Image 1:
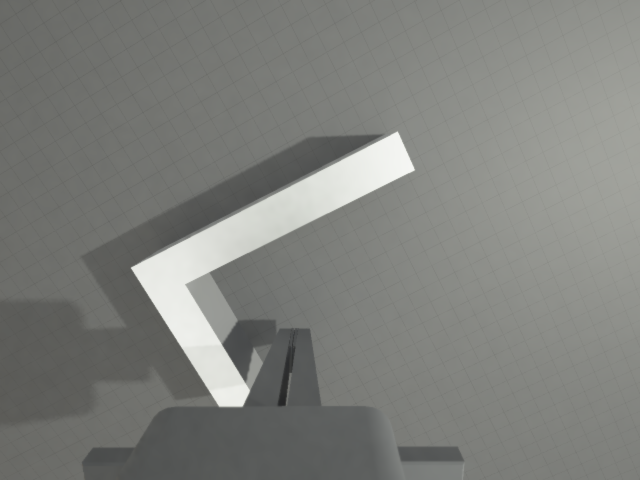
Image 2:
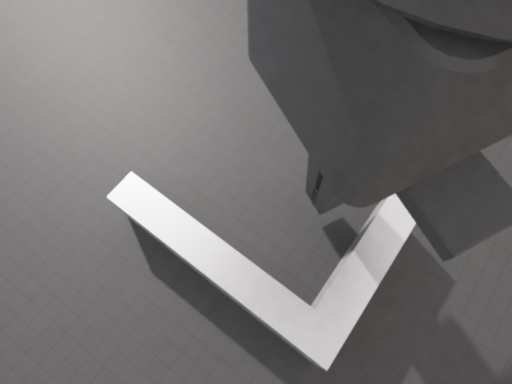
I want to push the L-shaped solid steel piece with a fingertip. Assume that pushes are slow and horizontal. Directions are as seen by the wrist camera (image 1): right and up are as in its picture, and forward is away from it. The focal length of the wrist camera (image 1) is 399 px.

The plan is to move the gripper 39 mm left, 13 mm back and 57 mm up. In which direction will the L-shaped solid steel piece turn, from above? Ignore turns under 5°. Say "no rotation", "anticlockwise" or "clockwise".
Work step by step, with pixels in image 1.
The push goes from (295, 339) to (201, 213).
In image 1, it goes mostly up.
The center of mass is at (252, 263).
The push's line passes left of the center of mass.
Pushing up, left of the center of mass, turns it clockwise.
Answer: clockwise

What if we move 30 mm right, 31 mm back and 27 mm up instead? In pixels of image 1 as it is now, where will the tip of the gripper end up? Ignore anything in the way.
(370, 288)
